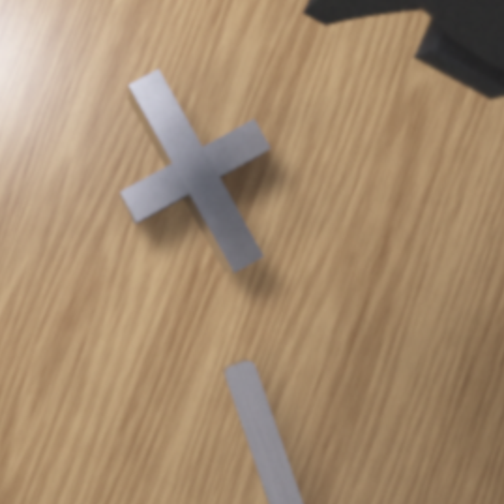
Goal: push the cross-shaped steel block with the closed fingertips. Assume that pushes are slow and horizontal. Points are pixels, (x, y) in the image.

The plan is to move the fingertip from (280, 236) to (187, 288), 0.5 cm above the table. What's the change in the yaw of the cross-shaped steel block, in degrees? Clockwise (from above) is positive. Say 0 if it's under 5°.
33
